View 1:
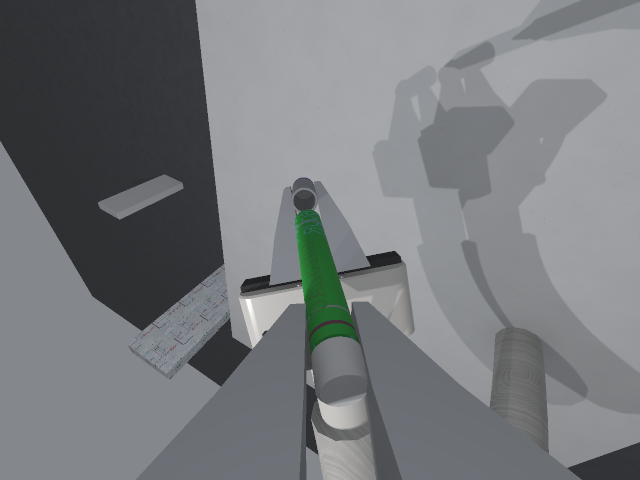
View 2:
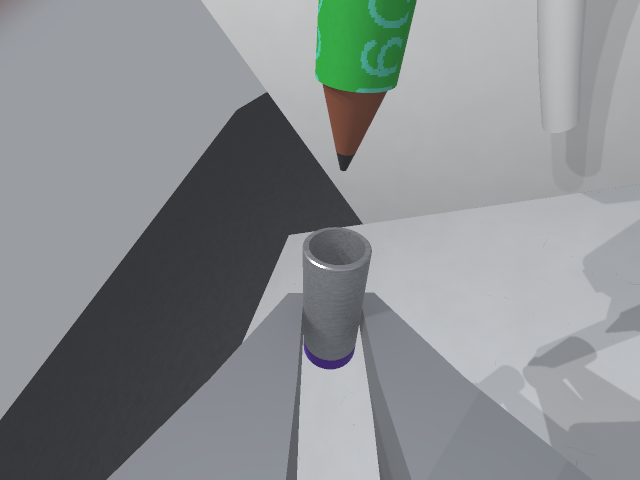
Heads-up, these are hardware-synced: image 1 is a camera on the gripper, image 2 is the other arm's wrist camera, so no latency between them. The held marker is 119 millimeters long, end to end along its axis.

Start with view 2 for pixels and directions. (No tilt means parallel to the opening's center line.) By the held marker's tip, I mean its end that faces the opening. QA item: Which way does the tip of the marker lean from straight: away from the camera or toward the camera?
The tip leans 8.1° away from the camera.
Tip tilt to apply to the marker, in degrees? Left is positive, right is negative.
-2.9°
